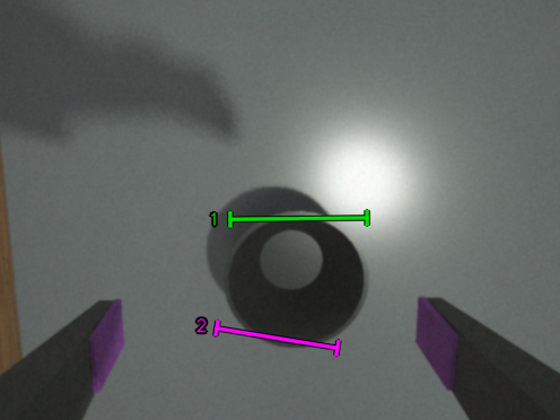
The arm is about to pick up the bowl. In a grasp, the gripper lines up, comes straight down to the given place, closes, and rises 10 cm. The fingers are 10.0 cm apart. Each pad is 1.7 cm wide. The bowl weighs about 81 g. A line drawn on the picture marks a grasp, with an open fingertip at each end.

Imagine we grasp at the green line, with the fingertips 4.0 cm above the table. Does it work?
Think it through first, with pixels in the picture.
Open fingertips: [230, 219] and [367, 217]
Way in: clear.
The fingers overlap it by 0.7 cm from their tips.
They meet a corner or a slope.
That's too steep for friction to hold.
Answer: No.
